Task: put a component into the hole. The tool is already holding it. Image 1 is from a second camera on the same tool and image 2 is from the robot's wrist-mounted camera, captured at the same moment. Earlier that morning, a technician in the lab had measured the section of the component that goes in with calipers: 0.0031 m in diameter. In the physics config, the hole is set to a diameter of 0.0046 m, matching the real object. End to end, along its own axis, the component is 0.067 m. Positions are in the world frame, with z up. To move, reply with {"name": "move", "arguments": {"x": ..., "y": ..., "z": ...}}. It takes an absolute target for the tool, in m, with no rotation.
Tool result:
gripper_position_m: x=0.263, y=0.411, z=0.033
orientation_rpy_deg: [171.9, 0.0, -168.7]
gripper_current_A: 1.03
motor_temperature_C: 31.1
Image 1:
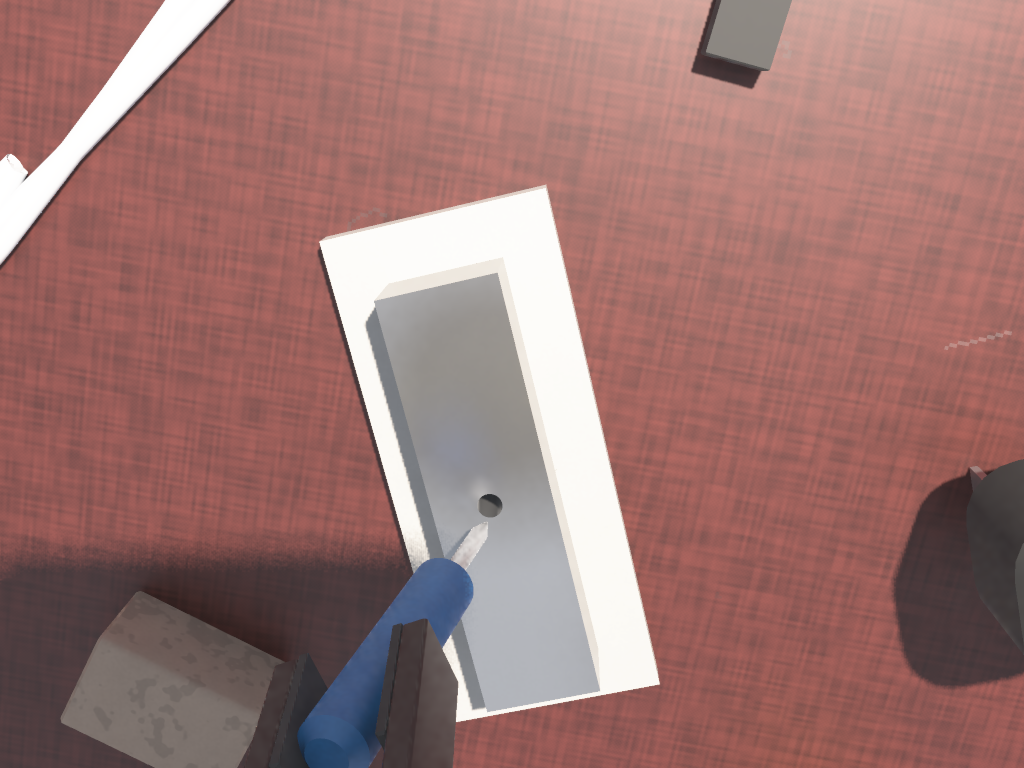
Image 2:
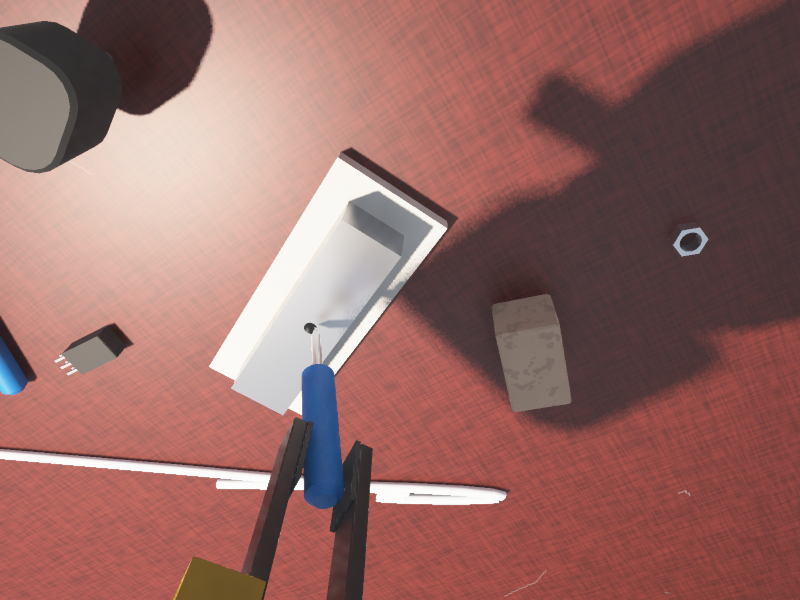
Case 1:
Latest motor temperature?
31.1 C
